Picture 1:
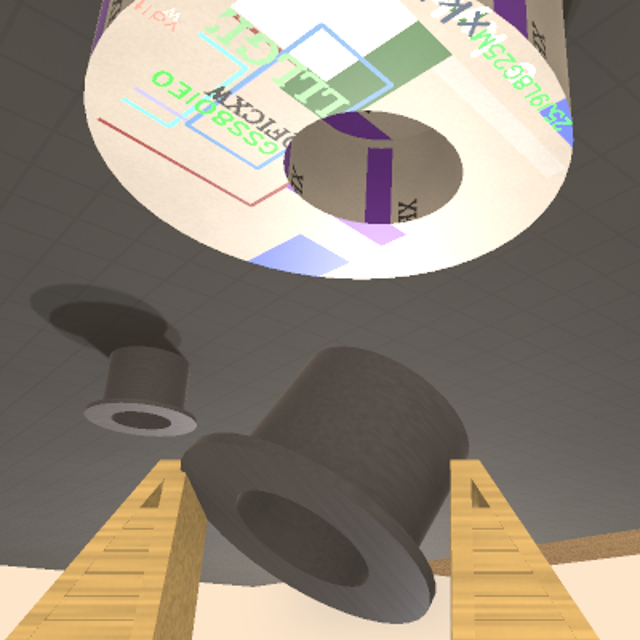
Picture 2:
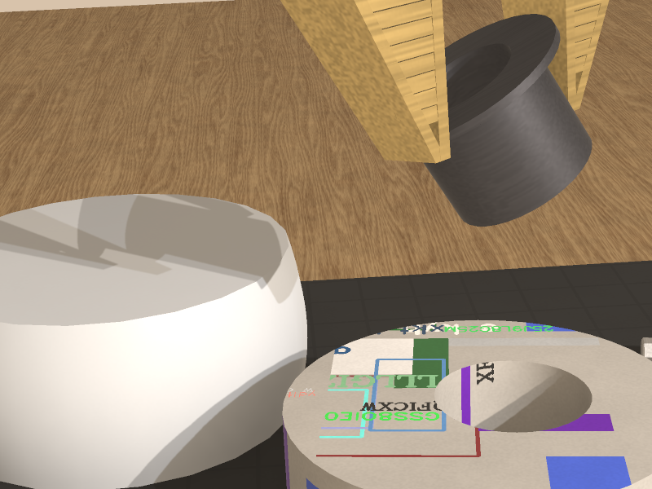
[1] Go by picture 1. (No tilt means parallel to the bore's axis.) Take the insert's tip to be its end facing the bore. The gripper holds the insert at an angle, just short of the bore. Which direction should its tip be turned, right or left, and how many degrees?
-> Left, 27 degrees
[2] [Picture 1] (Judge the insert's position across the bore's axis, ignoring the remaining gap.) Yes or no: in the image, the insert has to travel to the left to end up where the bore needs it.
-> Yes
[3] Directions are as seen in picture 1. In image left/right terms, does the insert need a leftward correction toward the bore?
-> Yes
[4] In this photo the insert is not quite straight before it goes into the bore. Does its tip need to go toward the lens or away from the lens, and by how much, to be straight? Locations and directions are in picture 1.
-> Toward the lens, 17°
